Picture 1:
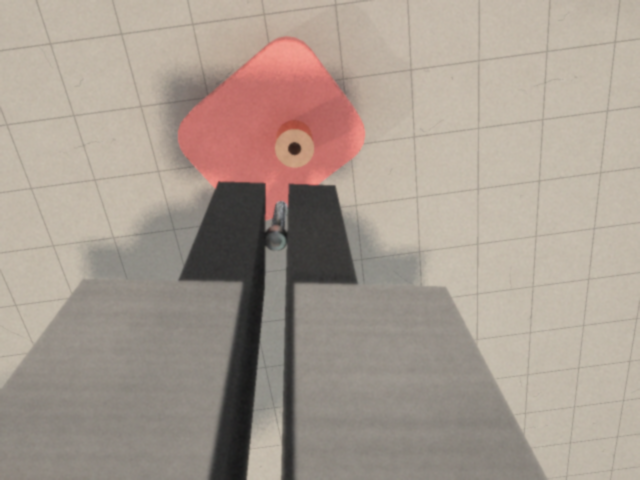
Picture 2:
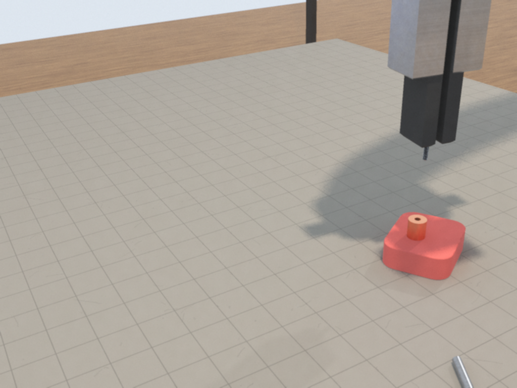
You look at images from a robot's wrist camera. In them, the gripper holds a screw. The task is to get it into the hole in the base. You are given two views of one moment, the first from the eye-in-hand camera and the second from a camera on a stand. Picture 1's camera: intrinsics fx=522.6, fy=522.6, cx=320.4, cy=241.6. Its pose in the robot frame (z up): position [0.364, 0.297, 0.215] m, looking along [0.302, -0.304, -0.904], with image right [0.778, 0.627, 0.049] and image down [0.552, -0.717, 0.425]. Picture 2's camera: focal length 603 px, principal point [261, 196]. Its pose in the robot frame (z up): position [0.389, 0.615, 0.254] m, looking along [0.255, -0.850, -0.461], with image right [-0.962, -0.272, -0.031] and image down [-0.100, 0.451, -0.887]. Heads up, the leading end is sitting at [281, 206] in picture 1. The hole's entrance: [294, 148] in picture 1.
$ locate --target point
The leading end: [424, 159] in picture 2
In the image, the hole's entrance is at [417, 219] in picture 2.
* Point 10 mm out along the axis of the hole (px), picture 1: [294, 157]
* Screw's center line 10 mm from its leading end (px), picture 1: [278, 223]
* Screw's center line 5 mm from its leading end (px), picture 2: [425, 152]
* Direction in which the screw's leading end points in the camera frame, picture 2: [-0.01, 0.89, 0.45]
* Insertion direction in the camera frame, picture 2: [0.03, 0.89, 0.46]
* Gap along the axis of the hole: 40.0 mm
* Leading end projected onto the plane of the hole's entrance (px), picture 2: [419, 215]
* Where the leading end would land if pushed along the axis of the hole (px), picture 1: [283, 158]
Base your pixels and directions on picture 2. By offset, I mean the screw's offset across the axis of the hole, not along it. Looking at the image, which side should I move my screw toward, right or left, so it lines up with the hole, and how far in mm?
Left, 0.7 mm
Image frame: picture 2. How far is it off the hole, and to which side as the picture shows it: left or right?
0.7 mm to the right
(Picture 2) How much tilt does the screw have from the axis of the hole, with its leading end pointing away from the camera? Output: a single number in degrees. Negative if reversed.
-1
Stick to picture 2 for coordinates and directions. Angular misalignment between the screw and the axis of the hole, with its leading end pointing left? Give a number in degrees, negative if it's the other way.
2
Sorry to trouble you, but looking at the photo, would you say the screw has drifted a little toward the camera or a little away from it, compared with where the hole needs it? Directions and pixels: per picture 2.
away
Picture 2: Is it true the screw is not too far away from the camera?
No
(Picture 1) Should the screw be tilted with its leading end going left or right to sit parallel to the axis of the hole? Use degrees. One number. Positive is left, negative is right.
2
